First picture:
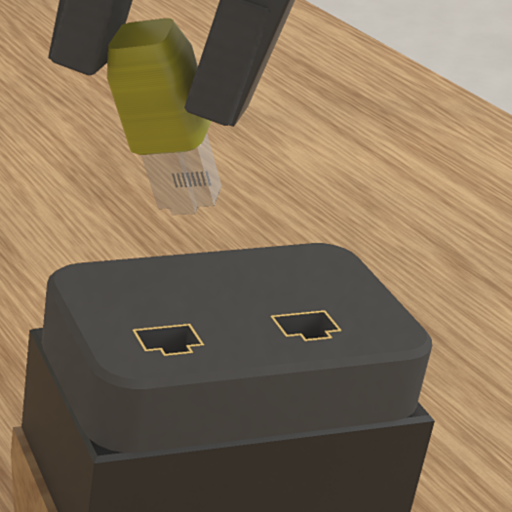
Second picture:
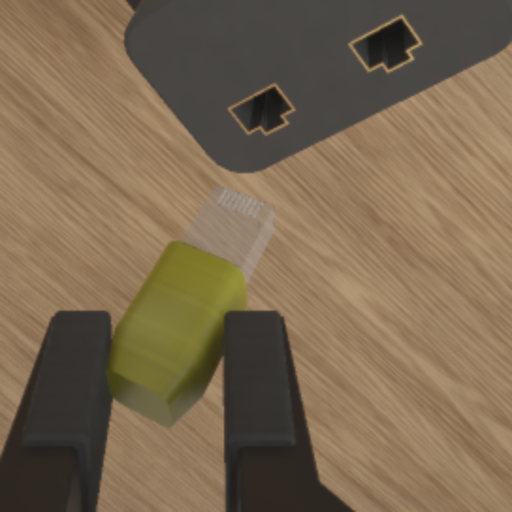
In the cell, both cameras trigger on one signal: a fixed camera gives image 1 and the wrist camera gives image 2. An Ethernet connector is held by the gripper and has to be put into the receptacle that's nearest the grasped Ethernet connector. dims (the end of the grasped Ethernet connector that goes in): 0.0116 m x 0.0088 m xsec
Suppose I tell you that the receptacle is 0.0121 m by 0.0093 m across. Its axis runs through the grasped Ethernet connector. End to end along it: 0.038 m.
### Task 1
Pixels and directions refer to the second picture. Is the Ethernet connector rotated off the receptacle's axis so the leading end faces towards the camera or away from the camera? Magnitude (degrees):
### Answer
Towards, 14°

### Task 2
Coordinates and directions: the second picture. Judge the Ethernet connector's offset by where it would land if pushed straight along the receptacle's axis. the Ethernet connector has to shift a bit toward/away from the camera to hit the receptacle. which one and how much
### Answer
away, 1 mm

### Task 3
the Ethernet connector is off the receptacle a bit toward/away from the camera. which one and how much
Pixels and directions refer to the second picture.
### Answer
toward, 1 mm

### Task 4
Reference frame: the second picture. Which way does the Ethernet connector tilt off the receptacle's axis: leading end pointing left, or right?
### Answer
Right

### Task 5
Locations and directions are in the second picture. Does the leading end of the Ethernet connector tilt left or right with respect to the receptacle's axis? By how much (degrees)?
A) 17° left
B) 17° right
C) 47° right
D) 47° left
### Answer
B

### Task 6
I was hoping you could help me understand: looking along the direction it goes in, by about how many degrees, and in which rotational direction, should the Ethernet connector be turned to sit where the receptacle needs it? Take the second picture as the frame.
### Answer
36° counterclockwise
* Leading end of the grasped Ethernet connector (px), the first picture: [190, 198]
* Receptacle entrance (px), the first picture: [167, 337]
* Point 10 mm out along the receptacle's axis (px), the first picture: [173, 297]
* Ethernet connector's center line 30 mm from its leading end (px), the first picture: [151, 69]
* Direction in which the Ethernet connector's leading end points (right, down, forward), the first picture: [0.31, 0.79, 0.53]
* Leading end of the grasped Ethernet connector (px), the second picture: [245, 205]
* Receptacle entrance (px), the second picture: [261, 109]
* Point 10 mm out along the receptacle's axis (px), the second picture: [256, 135]
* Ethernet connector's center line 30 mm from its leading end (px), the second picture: [164, 352]
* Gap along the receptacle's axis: 33 mm
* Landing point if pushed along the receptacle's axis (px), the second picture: [262, 105]
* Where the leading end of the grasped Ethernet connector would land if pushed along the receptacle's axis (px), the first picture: [170, 335]

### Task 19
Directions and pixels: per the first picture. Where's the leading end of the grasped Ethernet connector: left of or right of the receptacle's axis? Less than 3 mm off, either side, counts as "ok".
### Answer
ok

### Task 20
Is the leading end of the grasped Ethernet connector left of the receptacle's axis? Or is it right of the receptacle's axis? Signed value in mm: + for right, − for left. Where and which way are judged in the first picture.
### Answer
0
